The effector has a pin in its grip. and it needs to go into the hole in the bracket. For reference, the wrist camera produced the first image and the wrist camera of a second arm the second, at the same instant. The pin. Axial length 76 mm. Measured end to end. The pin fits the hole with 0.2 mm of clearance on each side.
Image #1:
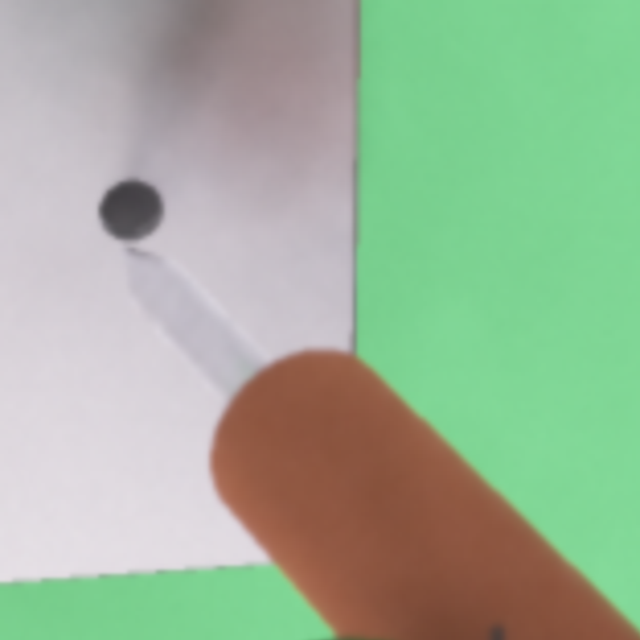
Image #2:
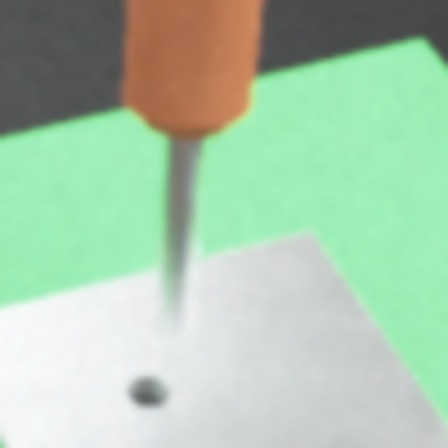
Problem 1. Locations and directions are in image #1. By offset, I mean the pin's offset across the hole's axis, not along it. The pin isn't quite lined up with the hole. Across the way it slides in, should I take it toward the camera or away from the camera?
toward

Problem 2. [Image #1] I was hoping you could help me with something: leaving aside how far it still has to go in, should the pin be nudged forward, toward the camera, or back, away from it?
forward

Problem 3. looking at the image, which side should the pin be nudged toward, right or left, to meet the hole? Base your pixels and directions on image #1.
right

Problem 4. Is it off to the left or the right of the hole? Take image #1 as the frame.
left

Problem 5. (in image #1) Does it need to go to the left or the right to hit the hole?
right

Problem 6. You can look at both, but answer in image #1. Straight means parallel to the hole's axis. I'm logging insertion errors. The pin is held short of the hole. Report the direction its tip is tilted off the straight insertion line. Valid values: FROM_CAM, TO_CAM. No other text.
TO_CAM

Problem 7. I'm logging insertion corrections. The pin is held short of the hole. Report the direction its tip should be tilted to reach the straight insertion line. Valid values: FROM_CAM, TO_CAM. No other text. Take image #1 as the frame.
FROM_CAM

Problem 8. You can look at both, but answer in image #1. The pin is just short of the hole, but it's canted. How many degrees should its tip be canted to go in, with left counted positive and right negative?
-17°
